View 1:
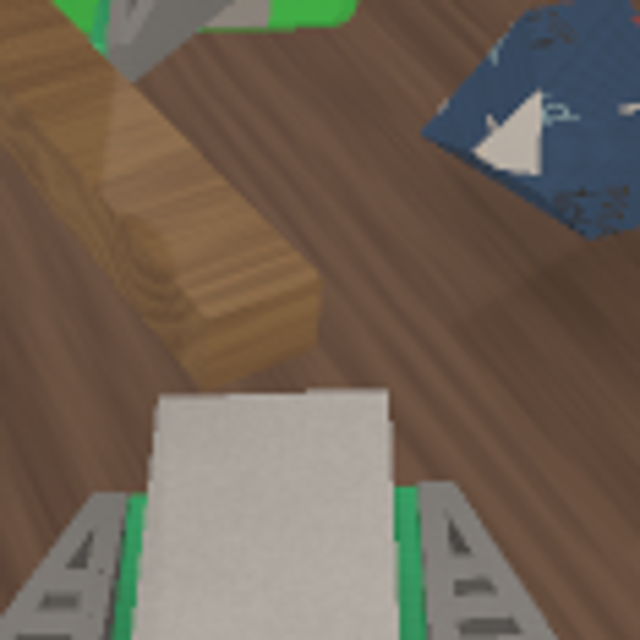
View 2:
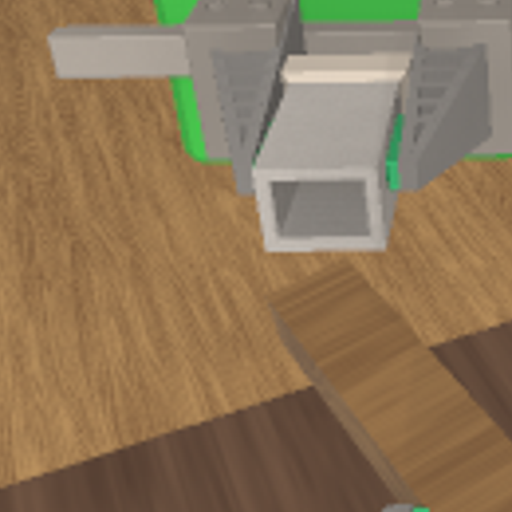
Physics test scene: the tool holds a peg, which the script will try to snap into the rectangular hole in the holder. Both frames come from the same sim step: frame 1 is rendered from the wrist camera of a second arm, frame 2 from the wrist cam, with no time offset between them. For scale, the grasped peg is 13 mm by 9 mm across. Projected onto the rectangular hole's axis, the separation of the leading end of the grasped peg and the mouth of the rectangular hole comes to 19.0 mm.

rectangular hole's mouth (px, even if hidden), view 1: (277, 458)
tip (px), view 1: (263, 334)
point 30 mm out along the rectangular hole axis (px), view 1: (284, 233)
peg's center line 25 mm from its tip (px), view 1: (143, 200)
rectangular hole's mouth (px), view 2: (320, 210)
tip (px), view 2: (314, 299)
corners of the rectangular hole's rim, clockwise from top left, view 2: (269, 182), (362, 181), (369, 237), (278, 239)
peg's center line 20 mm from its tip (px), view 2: (372, 371)
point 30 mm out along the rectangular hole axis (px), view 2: (282, 327)
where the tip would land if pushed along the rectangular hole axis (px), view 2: (335, 228)
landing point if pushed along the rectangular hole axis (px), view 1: (257, 486)
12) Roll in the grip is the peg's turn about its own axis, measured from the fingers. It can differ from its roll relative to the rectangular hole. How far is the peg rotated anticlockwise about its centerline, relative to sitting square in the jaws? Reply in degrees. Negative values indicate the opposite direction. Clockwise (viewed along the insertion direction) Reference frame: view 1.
7.7
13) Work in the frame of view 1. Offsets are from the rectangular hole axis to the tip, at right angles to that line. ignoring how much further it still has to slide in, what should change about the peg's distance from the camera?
make it closer
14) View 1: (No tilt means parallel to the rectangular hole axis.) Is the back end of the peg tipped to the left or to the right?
left
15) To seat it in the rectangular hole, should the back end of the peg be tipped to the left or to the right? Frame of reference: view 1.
right
